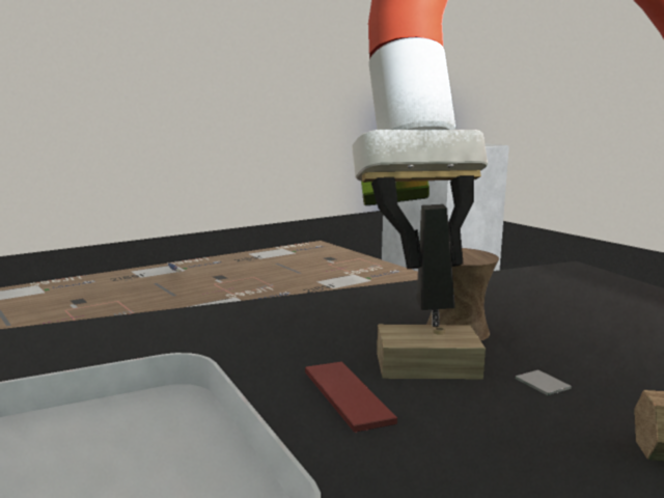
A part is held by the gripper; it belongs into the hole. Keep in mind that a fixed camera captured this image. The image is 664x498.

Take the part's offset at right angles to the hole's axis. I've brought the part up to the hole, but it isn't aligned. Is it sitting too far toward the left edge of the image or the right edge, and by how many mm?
The left edge, 2.9 mm

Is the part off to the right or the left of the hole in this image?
The left

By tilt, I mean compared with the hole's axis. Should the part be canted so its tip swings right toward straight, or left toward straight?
Left

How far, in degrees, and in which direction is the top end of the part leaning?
4° to the left

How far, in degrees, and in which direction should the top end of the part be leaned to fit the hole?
4° to the right
